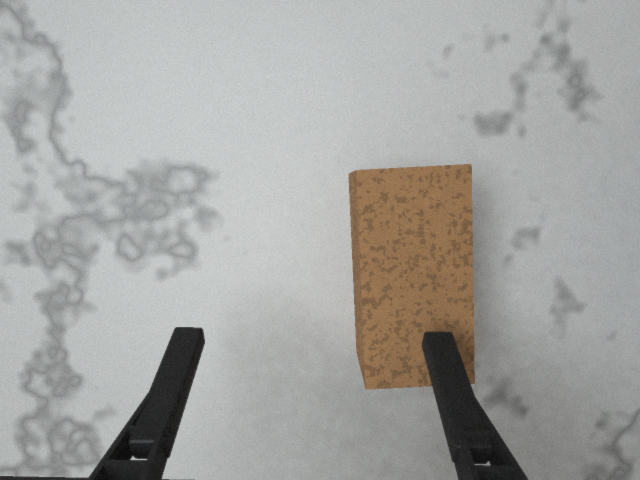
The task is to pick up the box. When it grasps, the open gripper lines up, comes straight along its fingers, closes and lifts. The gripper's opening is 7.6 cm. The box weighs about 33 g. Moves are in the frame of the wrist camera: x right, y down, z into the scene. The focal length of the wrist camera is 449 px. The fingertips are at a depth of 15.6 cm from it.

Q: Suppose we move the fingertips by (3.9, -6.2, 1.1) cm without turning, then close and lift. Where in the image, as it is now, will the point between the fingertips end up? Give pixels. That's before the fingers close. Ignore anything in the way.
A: (417, 164)

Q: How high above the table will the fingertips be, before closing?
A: 3.1 cm

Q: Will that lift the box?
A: Yes
